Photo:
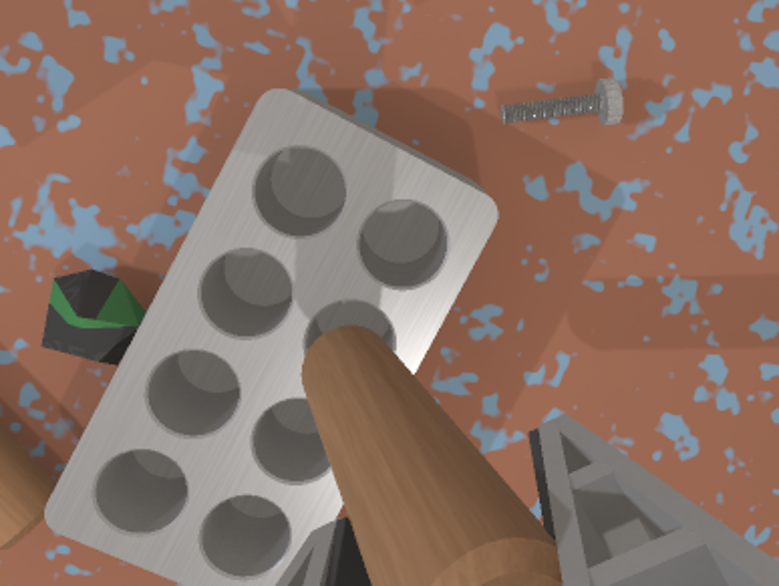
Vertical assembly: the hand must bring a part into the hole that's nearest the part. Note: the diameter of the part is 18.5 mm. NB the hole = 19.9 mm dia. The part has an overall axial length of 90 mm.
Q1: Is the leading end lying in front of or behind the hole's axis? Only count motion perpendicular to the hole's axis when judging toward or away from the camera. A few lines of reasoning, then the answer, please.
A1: Leading end at (346, 367), hole at (350, 344)
Gap along the axis ≈ 17.1 mm
Pushed straight in, it lands at (350, 339)
Its miss has a component of 4.3 px toward the viewer
Scale that way ≈ 4.28 px/mm
Offset = 4.3 / 4.28 = 1.0 mm
Final answer: in front
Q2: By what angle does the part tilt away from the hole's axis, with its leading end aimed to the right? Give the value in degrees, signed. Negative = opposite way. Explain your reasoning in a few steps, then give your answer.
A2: Leading end at (346, 367)
50 mm back along its center line: (404, 467)
If it were straight, that would be at (327, 504)
The difference has a component of 71.1 px to the right
At about 7.24 px/mm, that's 71.1 / 7.24 = 9.8 mm
Its back end leans asin(9.8 / 50) = 11° that way, so its leading end points to the left
Final answer: -11
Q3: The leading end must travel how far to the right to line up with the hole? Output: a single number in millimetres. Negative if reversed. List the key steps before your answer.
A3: Leading end at (346, 367), hole at (350, 344)
Gap along the axis ≈ 17.1 mm
Pushed straight in, it lands at (350, 339)
Its miss has a component of 0.7 px to the left
Scale that way ≈ 4.43 px/mm
Offset = 0.7 / 4.43 = 0.2 mm
Final answer: 0.2
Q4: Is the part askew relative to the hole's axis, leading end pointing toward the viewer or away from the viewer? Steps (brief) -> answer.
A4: Leading end at (346, 367)
50 mm back along its center line: (404, 467)
If it were straight, that would be at (327, 504)
The difference has a component of 37.2 px toward the viewer
At about 6.89 px/mm, that's 37.2 / 6.89 = 5.4 mm
Its back end leans asin(5.4 / 50) = 6° that way, so its leading end points away from the viewer
Final answer: away
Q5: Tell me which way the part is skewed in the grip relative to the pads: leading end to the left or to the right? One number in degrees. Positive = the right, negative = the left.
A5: -22
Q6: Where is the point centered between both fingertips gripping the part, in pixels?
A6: (453, 500)
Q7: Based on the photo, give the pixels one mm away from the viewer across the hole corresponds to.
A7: 4.3
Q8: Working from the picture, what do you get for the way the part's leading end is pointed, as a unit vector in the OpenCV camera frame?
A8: [-0.31, -0.03, 0.95]
